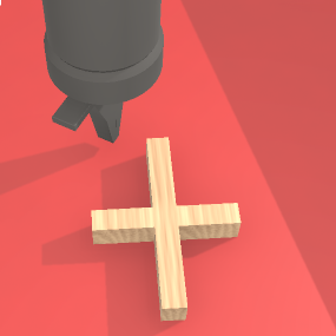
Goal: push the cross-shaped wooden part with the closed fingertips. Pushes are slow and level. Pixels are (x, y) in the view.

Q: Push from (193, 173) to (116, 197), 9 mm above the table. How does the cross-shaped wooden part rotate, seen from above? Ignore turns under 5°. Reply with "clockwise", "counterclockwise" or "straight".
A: counterclockwise
